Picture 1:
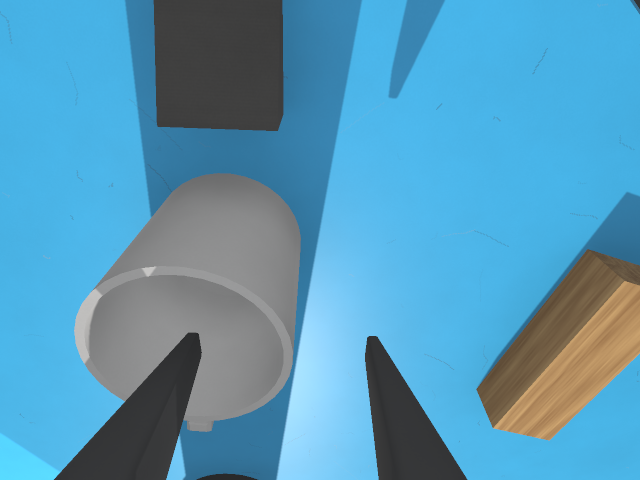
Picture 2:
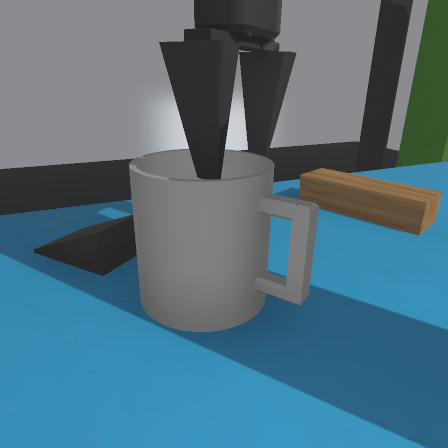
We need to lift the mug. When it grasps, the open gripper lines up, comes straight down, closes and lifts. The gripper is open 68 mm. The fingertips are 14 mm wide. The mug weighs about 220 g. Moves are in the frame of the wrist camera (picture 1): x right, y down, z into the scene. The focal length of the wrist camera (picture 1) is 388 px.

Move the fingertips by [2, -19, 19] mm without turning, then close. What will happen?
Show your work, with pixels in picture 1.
Open fingertips: [217, 290] and [364, 293]
Their height above the table: 50 mm
Way in: clear.
The fingers overlap it by 36 mm from their tips.
Width at the pads: 5 mm
Once gripped, the pads press on it about 5° from head-on.
Weight: about 220 g
Center of mass: [215, 287], 40 mm horizontally from the middle of where it's gripped
The pads can hold that.
Answer: It's held firmly, and lifts cleanly.
